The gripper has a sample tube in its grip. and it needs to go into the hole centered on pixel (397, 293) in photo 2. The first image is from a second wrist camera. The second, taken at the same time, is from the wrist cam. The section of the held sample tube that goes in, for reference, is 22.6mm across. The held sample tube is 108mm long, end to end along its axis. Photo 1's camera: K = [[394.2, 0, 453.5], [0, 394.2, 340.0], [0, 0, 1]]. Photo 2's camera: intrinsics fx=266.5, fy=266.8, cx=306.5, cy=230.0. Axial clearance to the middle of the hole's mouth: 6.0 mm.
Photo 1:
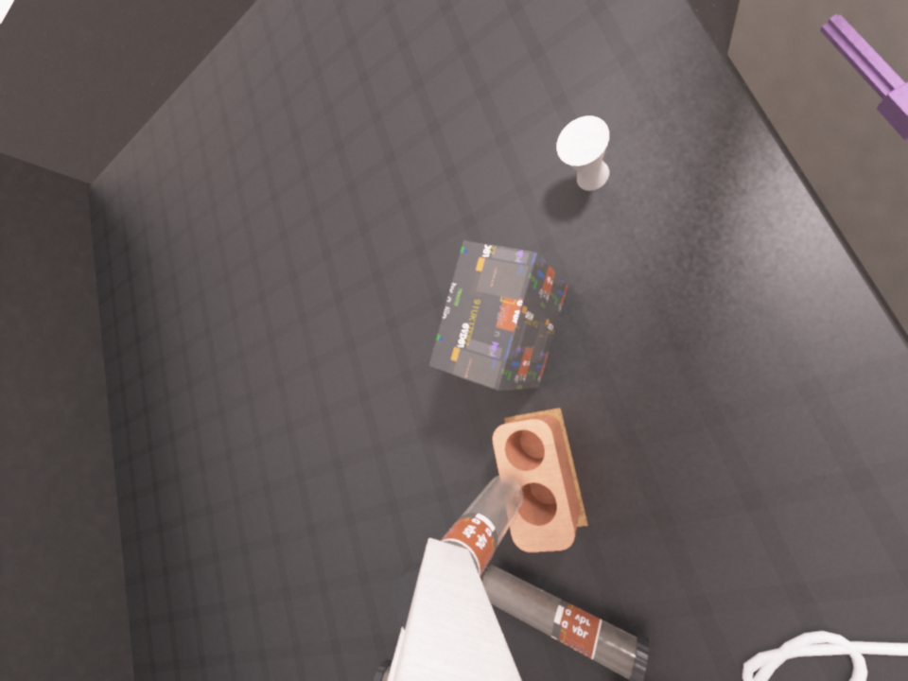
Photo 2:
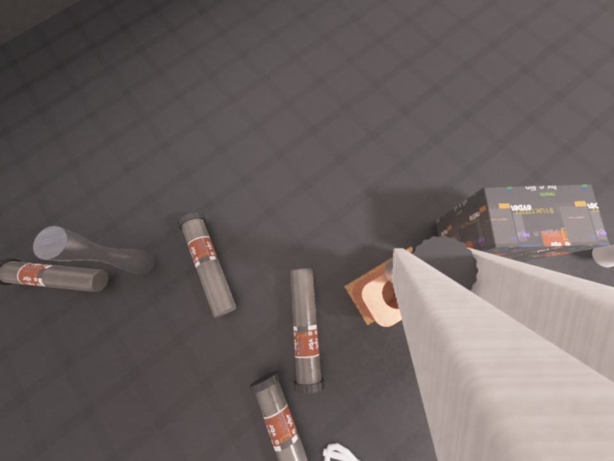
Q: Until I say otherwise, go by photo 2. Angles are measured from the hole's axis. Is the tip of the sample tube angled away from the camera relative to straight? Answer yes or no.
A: yes
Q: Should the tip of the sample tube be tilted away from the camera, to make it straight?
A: No
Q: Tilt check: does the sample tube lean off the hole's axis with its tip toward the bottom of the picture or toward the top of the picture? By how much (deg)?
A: 1.0 degrees up
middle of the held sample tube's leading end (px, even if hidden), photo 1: (505, 492)
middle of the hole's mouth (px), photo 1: (535, 503)
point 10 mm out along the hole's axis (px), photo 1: (533, 508)
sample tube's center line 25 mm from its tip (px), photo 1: (493, 510)
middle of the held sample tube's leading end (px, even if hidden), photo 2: (398, 271)
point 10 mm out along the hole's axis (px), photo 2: (401, 294)
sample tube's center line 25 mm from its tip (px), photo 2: (404, 270)
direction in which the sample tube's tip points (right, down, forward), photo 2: [0.15, 0.16, 0.97]
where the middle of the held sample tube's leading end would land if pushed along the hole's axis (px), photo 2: (396, 271)
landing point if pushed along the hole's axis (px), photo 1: (508, 490)
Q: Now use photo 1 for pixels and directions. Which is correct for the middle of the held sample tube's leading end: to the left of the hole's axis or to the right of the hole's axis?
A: left
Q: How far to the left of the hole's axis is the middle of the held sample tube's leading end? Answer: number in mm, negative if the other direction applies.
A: 17
